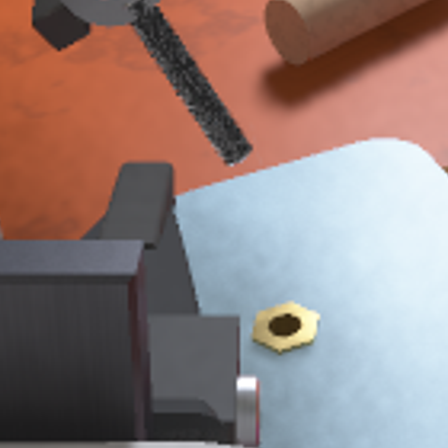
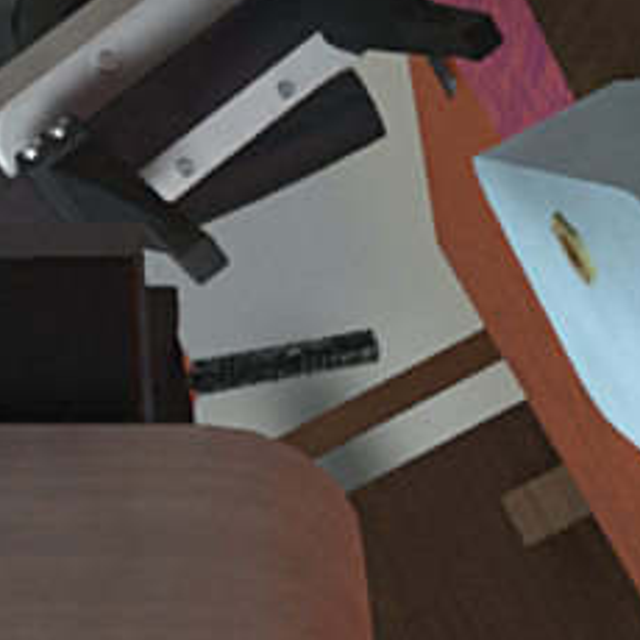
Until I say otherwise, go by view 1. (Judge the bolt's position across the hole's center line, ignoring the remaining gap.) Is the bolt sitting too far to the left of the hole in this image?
Yes

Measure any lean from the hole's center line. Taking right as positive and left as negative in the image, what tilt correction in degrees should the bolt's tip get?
-25°

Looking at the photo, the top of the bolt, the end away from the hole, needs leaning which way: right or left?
right

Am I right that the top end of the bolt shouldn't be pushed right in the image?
No

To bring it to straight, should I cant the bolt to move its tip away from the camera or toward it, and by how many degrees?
Tip away from the camera, 11°

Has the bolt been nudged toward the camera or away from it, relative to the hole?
Away from it
